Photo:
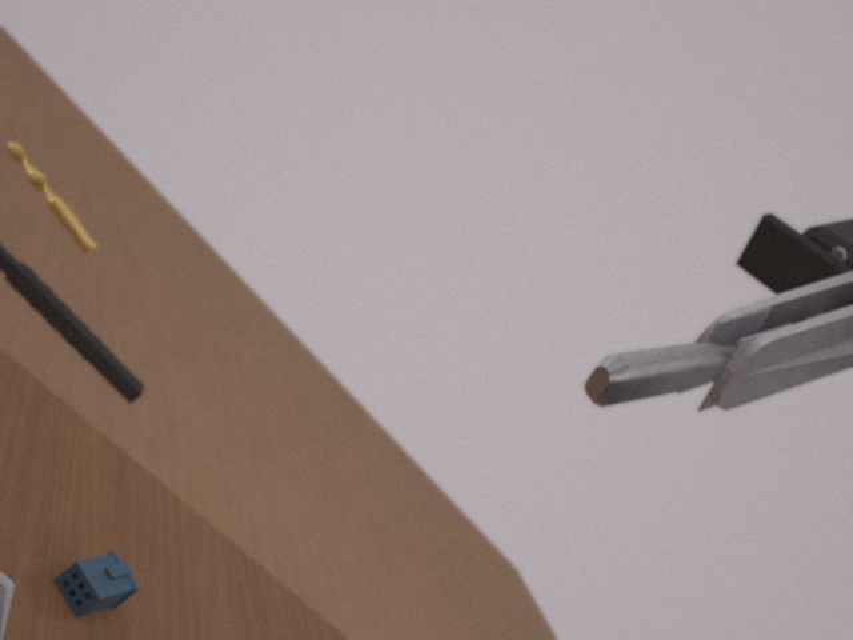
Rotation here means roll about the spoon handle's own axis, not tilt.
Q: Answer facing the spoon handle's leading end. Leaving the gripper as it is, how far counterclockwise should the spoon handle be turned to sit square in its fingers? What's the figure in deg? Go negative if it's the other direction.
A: 5
